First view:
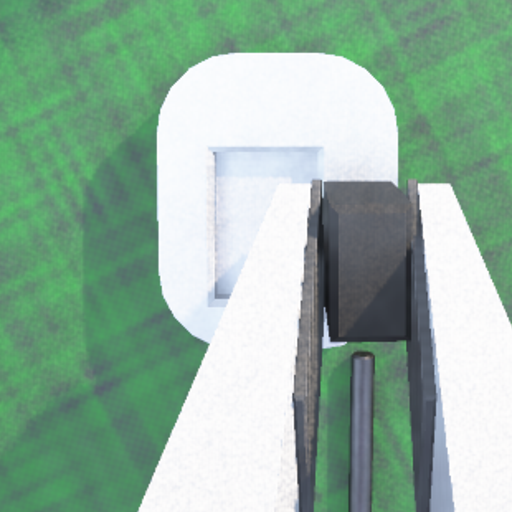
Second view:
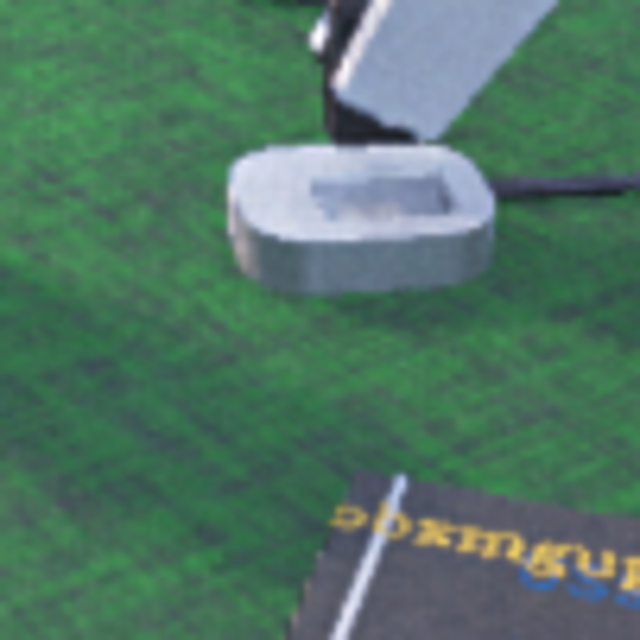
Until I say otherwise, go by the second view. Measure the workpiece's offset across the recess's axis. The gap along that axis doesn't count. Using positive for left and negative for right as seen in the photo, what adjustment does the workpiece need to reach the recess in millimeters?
-2 mm
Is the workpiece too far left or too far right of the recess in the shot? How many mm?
Left, 2 mm
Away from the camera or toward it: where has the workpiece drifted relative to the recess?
Away from it
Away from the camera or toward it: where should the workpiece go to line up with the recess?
Toward it
